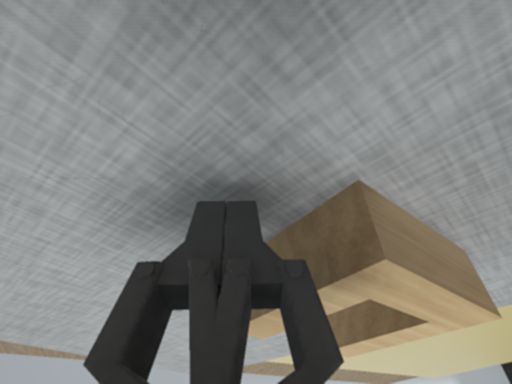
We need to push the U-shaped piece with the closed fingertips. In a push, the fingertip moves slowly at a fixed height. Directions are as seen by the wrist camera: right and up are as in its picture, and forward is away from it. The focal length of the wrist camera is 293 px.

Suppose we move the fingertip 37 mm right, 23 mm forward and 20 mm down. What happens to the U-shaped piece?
It slides along with almost no turn.

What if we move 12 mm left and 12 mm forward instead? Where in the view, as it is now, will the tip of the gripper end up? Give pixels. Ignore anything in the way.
(202, 215)

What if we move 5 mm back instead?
(227, 219)
